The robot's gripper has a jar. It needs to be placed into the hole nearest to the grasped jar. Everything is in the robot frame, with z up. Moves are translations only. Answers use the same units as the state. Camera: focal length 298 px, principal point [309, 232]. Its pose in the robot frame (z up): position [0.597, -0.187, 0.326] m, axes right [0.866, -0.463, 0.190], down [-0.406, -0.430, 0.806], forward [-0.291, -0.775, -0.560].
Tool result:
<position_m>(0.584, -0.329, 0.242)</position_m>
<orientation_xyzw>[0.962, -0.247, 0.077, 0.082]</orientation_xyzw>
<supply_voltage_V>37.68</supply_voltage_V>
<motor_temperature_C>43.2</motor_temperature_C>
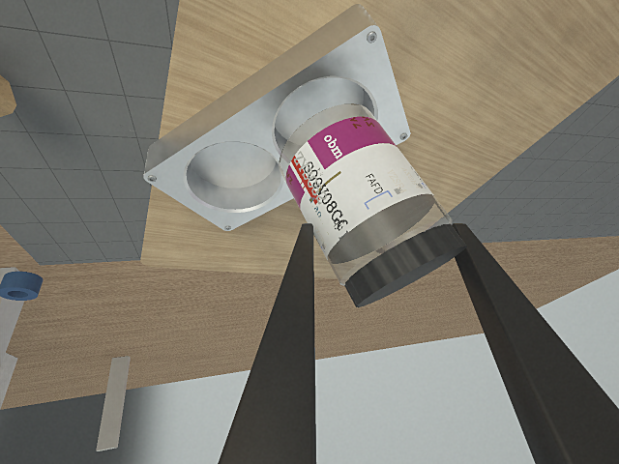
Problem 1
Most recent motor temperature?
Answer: 43.2 C
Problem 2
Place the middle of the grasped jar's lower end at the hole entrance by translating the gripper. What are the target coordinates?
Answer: (0.585, -0.341, 0.214)
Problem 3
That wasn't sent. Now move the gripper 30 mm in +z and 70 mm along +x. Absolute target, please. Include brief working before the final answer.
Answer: Now at (0.584, -0.329, 0.242)
Move by (0.070, 0.000, 0.030)
x: 0.584 + 0.070 = 0.654
y: -0.329 + 0.000 = -0.329
z: 0.242 + 0.030 = 0.272
So: (0.654, -0.329, 0.272)
